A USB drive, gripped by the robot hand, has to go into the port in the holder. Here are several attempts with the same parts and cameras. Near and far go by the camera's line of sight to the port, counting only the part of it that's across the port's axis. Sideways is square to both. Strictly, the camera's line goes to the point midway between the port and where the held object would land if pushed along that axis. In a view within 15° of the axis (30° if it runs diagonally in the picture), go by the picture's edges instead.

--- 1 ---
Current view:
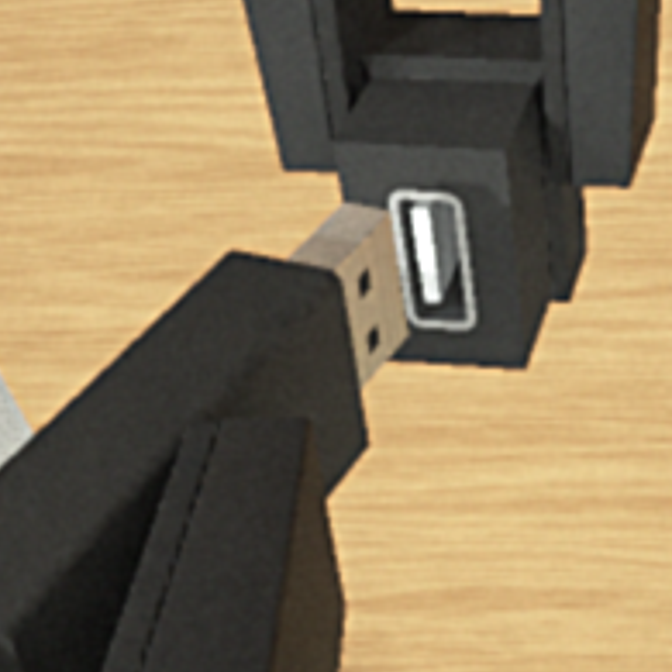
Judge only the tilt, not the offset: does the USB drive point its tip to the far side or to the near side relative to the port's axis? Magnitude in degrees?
6.3 degrees to the near side

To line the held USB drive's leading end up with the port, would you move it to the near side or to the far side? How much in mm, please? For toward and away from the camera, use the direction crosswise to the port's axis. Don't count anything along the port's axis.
5.1 mm to the far side

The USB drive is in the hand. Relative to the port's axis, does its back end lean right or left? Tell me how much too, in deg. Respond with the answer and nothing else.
10.0 degrees left

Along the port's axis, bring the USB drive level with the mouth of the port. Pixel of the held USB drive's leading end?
(414, 198)

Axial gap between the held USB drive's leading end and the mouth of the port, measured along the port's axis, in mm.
11.9 mm

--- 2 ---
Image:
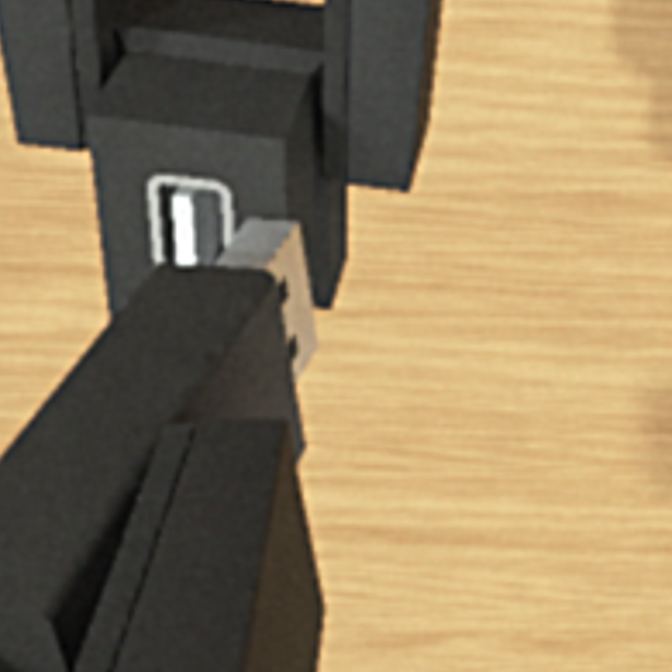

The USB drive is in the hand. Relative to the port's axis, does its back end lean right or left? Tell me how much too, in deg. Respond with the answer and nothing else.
7.5 degrees left

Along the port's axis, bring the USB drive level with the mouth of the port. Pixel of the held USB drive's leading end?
(286, 276)

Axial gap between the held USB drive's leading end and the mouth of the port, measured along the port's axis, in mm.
1.2 mm

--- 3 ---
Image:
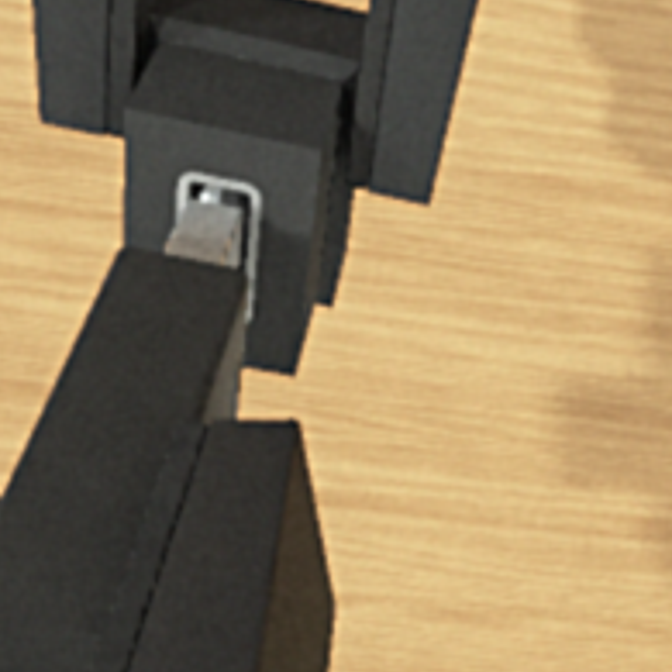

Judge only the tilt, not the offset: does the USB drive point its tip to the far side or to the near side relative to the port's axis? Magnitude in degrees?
0.0 degrees

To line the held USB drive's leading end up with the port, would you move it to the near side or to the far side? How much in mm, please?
0.0 mm

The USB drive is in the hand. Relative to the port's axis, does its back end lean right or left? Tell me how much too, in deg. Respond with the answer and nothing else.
0.1 degrees right

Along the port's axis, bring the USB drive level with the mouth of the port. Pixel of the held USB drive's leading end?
(216, 252)

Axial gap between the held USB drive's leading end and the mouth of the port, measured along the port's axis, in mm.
2.0 mm

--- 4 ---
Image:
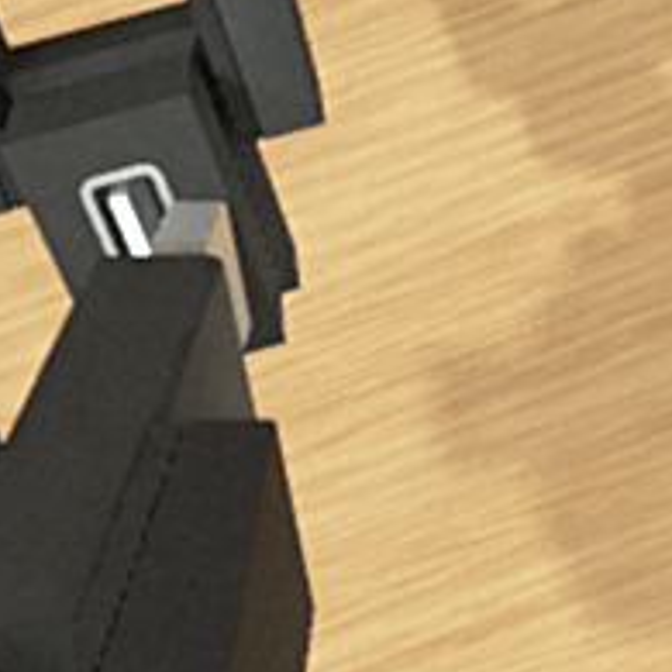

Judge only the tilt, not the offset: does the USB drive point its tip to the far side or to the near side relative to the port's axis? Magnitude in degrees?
10.6 degrees to the near side

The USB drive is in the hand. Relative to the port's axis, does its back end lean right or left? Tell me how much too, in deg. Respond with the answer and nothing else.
10.1 degrees left

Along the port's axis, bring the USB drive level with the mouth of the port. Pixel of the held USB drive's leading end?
(212, 256)

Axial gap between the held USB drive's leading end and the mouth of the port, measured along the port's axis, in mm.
2.0 mm

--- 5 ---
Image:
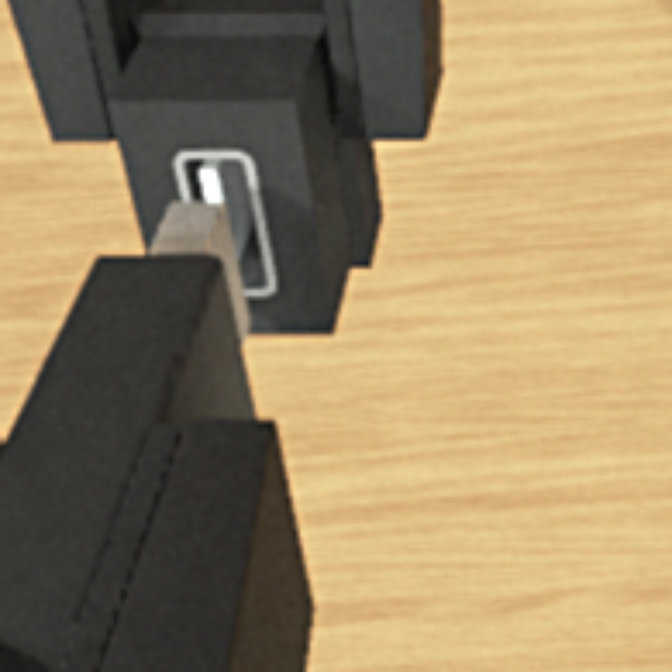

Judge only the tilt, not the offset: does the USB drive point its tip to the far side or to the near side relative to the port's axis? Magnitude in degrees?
0.0 degrees

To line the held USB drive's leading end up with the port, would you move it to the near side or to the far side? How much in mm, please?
0.0 mm

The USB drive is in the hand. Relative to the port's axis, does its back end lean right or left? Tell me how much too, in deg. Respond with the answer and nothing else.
0.0 degrees

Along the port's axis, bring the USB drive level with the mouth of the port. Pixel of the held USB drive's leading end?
(227, 225)

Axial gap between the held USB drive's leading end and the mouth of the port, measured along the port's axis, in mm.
6.6 mm
